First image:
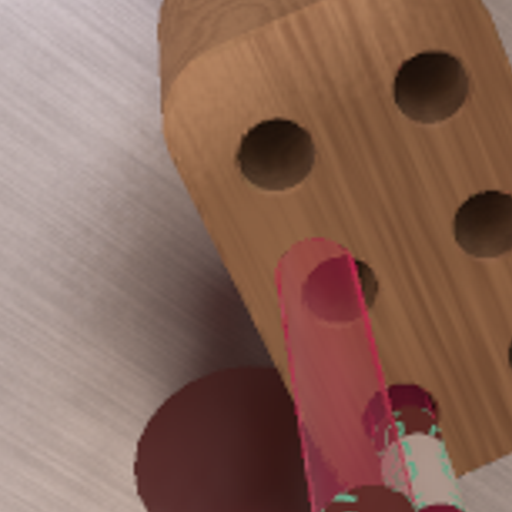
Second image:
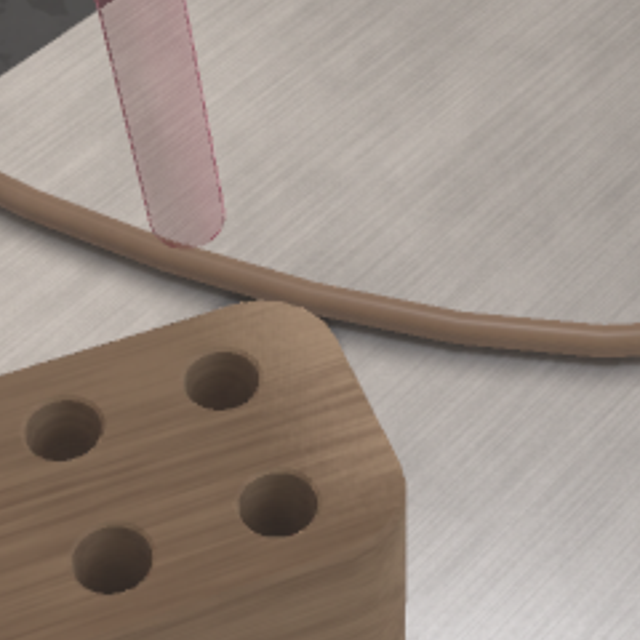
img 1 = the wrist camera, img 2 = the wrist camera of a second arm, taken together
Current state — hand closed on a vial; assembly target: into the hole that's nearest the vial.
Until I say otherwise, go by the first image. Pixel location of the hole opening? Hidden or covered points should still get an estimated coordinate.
[277, 157]

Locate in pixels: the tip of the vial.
[315, 269]

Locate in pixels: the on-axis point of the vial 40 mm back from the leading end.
[361, 497]

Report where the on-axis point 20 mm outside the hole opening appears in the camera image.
[292, 223]

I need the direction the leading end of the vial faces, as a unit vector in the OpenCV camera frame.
[-0.16, -0.36, 0.92]

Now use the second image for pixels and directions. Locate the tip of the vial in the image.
[188, 224]

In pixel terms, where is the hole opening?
[221, 378]

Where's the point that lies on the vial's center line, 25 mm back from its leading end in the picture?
[151, 52]

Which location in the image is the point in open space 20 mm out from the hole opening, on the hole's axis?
[206, 275]

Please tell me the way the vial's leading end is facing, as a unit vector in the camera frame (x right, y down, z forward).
[0.05, 0.55, 0.83]

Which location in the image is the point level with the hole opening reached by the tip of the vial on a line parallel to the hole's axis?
[213, 387]

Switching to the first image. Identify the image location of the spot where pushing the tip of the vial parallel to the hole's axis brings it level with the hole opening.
[289, 163]

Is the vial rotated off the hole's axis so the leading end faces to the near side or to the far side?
near side

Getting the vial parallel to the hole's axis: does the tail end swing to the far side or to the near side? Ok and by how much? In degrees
near side, 3°

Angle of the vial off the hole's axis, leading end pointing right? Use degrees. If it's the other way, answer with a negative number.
1

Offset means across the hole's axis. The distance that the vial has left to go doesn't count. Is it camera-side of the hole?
No.

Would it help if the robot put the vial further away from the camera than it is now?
No
